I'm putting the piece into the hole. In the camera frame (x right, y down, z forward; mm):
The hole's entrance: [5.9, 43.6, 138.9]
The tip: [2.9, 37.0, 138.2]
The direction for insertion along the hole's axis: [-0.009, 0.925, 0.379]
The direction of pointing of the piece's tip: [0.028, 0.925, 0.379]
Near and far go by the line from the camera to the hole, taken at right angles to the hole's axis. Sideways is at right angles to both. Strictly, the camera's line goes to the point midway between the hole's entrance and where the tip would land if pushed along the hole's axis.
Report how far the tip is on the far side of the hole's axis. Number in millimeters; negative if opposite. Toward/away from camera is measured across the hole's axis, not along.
+2
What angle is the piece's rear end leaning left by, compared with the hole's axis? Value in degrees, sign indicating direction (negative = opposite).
+2
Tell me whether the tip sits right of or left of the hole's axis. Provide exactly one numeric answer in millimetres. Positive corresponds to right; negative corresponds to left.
-3
